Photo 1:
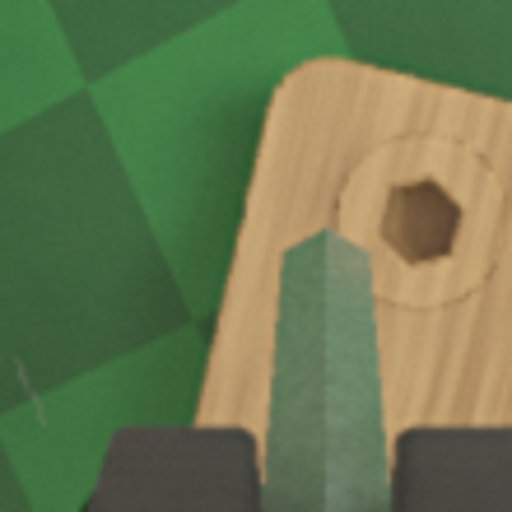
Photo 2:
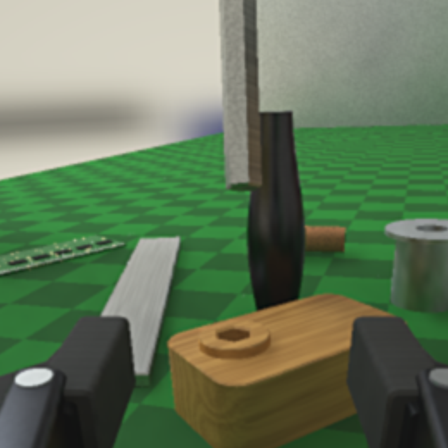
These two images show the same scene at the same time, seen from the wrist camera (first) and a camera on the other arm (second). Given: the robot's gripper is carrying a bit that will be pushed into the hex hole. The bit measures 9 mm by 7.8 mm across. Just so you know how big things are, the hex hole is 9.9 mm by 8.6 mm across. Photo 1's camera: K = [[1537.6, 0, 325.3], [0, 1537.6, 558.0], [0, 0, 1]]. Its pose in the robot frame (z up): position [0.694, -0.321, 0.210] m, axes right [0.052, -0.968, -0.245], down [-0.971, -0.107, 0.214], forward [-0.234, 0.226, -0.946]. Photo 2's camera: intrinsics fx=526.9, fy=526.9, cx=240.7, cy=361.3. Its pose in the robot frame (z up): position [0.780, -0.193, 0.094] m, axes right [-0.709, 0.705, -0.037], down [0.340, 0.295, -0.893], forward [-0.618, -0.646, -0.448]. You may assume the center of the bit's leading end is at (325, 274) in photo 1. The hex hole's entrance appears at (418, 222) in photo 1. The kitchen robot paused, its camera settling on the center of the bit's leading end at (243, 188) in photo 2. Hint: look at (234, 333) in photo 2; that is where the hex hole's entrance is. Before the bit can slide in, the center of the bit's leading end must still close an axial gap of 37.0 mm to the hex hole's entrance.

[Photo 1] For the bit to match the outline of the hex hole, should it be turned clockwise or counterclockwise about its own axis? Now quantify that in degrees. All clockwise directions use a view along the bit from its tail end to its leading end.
clockwise, 13 degrees

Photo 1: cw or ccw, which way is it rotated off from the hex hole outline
ccw

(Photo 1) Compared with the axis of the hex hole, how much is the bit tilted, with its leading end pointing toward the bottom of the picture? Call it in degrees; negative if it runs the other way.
-15

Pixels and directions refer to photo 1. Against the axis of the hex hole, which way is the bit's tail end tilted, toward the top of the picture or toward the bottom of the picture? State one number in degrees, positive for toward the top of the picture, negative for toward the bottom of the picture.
-15

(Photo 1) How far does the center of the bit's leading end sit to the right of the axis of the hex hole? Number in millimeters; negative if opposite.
-1.4

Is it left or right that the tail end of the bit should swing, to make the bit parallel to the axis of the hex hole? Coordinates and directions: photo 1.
left

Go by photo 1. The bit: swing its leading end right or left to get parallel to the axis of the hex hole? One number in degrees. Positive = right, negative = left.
+14

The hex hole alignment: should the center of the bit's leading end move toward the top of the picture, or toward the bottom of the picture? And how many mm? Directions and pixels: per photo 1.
up, 4.3 mm
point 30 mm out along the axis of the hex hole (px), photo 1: (358, 224)
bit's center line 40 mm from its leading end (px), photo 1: (325, 457)
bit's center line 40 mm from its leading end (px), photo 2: (237, 13)
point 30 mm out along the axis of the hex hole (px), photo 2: (228, 220)
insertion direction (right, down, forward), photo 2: [0.04, 0.89, 0.45]
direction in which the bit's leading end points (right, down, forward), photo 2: [0.03, 0.99, 0.10]
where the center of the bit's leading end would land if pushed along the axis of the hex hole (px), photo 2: (248, 329)
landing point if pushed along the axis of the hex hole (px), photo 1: (406, 261)
